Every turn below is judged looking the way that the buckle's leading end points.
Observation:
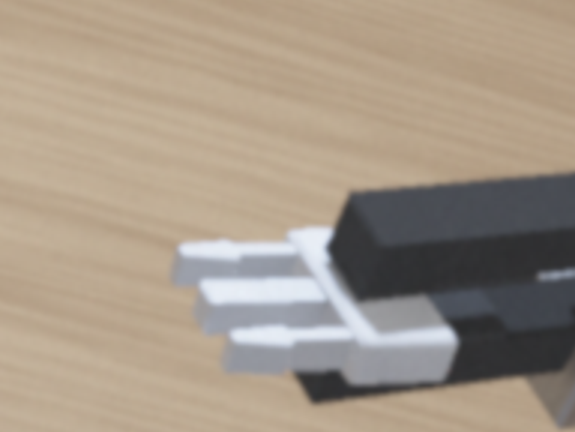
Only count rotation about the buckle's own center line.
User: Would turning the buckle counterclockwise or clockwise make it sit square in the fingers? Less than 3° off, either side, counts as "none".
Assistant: Counterclockwise
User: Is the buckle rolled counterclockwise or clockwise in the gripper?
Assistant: Clockwise
